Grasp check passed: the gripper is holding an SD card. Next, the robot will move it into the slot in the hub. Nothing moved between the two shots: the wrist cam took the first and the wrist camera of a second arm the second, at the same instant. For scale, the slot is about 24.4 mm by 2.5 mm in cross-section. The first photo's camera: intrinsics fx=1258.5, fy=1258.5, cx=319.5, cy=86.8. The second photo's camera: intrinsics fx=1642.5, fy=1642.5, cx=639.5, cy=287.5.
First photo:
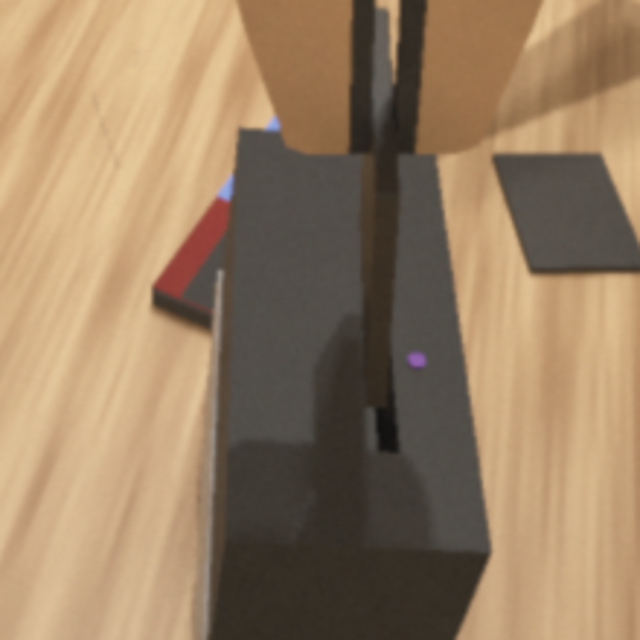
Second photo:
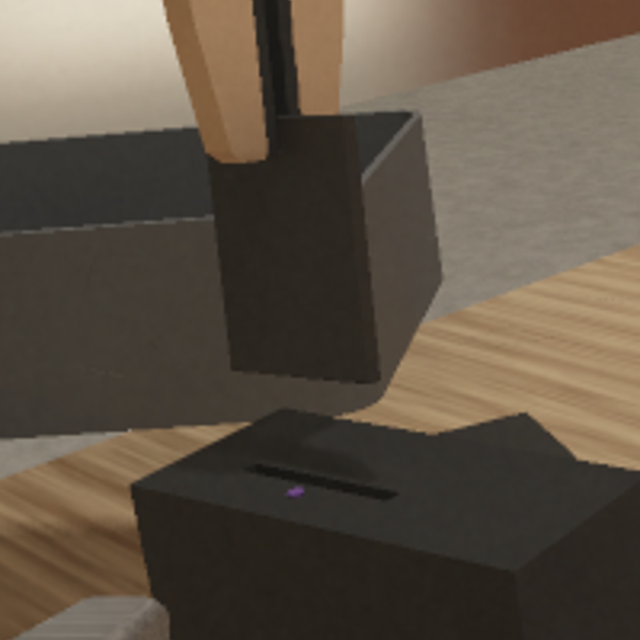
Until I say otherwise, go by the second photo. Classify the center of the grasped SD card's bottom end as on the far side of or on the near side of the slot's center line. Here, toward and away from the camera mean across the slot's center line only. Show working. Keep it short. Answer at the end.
The second photo: bottom at [303, 376], slot at [318, 481]
The first photo: bottom at [372, 309], slot at [381, 360]
Let g be the gap along the axis, d the offset away from the second photo's camera, and s the offset to the right in the second photo
s ≈ 0.3 mm
In the second photo it looks 13.1 mm out along the axis: 0.92 g + 0.38 d = 13.1
In the first photo it looks 4.8 mm out along the axis: 0.62 g - 0.69 d + 0.37 s = 4.8
Solving: g = 12.4 mm, d = 4.4 mm
Final answer: far side
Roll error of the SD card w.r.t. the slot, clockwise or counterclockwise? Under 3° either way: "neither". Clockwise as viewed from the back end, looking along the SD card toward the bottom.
neither
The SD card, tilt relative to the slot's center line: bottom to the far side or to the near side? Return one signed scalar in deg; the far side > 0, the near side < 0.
-7
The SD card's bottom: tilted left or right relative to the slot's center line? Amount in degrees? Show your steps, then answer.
Bottom at [303, 376]
30 mm back along its center line: [278, 133]
If it were straight, that would be at [265, 138]
The difference has a component of 13.8 px right
At about 8.57 px/mm, that's 13.8 / 8.57 = 1.6 mm
Its back end leans asin(1.6 / 30) = 3° that way, so its bottom points left
Final answer: 3° left
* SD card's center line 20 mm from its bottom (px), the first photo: [378, 183]
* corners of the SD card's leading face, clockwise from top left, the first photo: [359, 222], [378, 222], [386, 408], [365, 408]
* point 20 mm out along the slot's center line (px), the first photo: [411, 242]
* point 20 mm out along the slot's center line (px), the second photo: [293, 328]
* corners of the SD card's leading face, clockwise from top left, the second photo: [231, 371], [243, 367], [381, 381], [368, 385]
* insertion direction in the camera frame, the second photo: [0.09, 0.95, 0.30]
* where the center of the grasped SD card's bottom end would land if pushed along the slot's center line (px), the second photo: [319, 468]
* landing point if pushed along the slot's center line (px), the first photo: [355, 380]
